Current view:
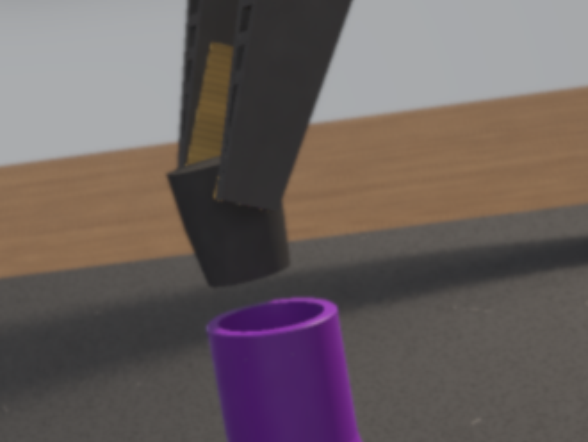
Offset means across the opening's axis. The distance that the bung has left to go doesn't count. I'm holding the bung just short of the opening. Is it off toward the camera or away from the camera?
It's off away from the camera.
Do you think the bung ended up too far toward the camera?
No
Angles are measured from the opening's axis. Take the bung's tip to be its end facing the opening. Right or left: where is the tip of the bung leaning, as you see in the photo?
right
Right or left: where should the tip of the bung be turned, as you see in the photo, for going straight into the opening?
left
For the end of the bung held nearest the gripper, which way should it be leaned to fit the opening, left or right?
right
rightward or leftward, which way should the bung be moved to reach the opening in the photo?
rightward
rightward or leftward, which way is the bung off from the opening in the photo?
leftward
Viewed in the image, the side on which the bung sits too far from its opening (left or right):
Left
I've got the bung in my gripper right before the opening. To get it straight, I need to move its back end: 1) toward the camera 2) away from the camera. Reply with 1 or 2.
1
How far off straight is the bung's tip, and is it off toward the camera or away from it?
3°, toward the camera
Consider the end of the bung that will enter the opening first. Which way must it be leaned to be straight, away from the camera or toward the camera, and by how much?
Away from the camera, 3°
